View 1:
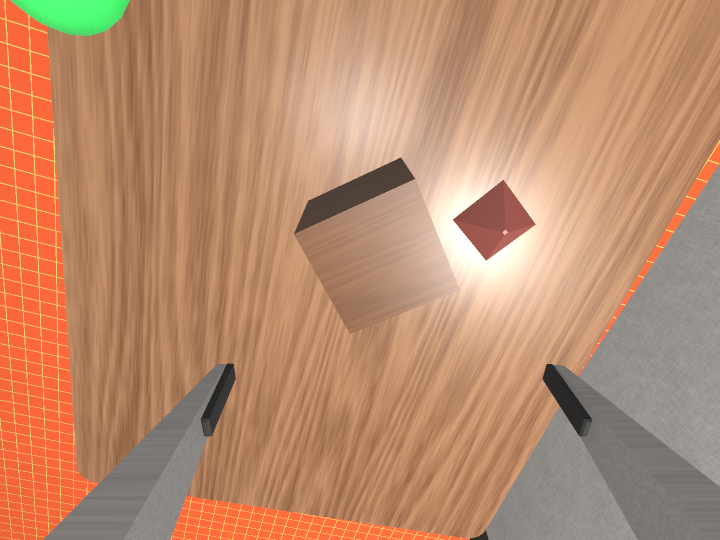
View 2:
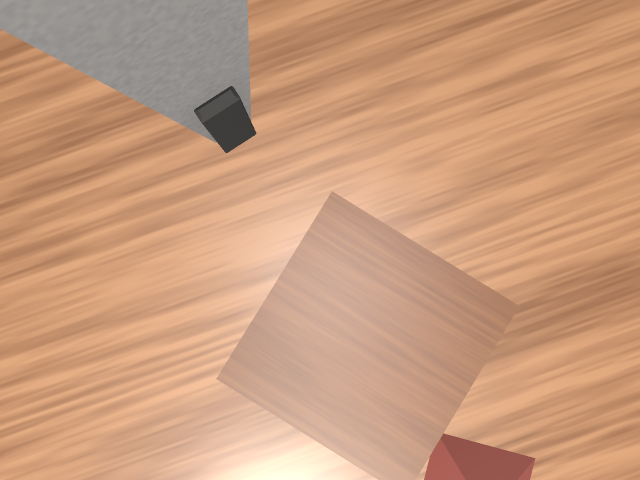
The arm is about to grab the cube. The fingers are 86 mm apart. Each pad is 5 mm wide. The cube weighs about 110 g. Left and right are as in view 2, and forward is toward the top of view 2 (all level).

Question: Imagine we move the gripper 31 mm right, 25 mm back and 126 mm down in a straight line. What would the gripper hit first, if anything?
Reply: The cube
